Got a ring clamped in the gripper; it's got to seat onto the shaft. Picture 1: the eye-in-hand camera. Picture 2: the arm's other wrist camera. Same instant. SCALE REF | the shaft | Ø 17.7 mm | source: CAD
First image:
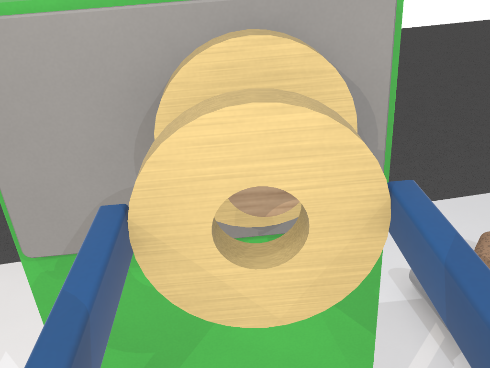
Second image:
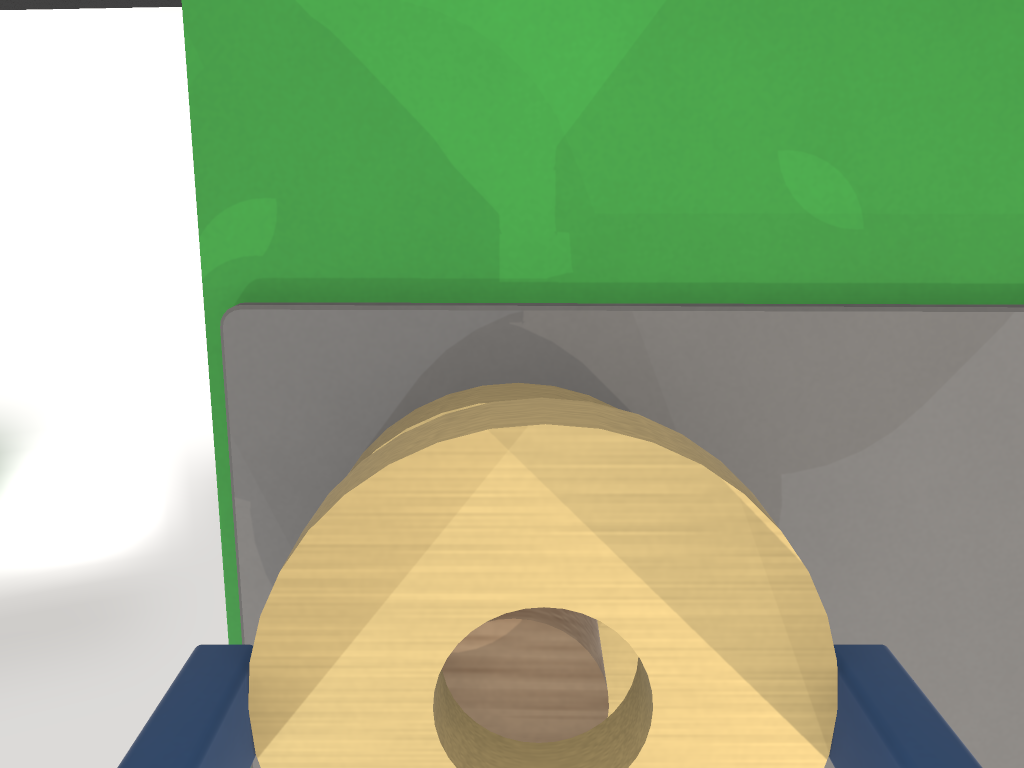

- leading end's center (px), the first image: [257, 205]
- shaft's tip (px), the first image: [266, 178]
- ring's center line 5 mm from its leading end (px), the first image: [259, 218]
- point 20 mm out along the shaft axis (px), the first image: [281, 233]
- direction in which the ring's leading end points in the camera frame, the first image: [-0.05, -0.45, 0.89]
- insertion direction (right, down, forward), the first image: [-0.07, -0.45, 0.89]
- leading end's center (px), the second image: [539, 654]
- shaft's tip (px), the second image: [514, 705]
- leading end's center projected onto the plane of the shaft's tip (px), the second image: [539, 651]
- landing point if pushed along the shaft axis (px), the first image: [256, 204]
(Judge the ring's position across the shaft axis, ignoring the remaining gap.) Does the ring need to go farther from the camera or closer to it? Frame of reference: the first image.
Closer to the camera, by 5.2 mm.
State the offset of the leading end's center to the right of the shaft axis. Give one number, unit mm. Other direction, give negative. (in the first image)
-3.1
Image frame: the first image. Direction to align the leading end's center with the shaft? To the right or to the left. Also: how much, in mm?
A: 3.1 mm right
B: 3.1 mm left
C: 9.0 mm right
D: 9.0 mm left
A
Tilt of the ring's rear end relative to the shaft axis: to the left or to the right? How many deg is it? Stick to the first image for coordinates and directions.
1° left
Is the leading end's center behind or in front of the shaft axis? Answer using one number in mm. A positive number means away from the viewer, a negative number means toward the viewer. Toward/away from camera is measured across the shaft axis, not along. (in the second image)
-5.6
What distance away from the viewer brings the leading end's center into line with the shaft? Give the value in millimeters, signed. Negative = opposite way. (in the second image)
5.6
